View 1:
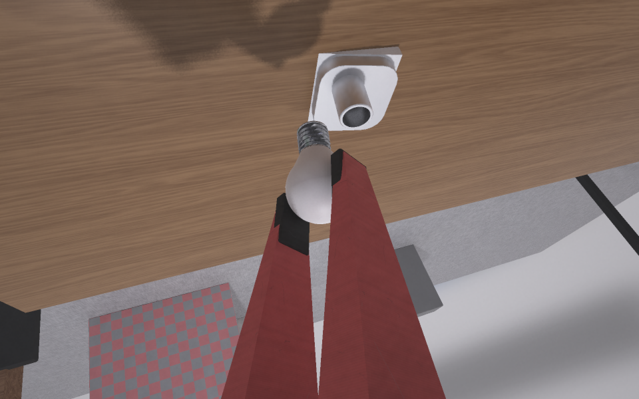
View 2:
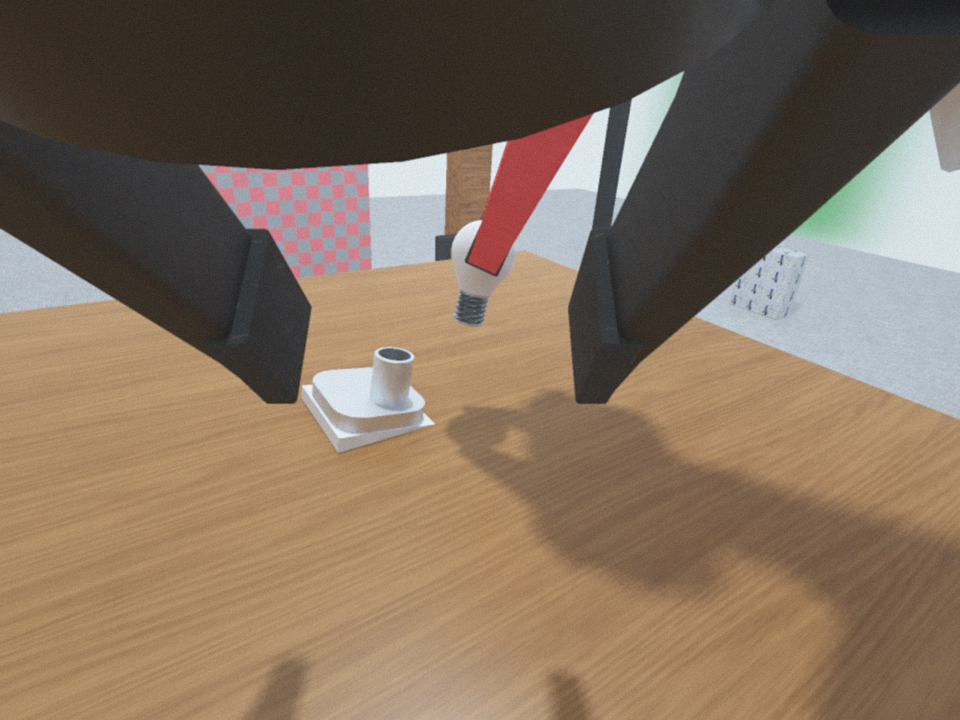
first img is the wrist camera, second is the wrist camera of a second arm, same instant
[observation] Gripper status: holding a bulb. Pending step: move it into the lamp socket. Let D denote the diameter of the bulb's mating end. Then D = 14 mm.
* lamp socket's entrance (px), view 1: (356, 117)
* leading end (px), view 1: (312, 131)
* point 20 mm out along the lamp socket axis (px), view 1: (365, 147)
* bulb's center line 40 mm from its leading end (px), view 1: (323, 209)
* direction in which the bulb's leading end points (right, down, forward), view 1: [-0.11, -0.85, 0.52]
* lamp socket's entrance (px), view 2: (394, 354)
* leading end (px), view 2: (467, 321)
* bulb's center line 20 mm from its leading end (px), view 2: (477, 278)
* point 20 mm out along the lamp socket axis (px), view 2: (400, 311)
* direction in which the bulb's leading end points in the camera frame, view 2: [-0.23, 0.92, 0.33]
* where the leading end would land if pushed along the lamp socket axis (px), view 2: (460, 361)
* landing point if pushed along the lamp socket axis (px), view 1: (305, 100)

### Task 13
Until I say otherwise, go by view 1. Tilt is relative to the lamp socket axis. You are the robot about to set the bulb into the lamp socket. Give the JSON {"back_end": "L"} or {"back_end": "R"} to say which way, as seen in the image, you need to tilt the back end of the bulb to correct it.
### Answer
{"back_end": "R"}

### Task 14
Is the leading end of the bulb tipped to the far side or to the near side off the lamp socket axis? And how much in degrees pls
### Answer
far side, 1 degree

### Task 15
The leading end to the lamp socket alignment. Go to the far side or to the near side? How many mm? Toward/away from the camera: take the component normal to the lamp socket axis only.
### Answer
far side, 20.4 mm

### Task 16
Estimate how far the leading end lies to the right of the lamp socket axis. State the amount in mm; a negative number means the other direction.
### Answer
-21.7

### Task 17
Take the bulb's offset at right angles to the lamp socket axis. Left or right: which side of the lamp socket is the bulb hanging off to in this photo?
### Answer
left

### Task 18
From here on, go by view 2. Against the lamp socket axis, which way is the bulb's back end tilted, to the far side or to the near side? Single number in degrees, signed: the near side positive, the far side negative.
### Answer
-1

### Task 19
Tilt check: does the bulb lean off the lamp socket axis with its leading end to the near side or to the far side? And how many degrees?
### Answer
near side, 1 degree
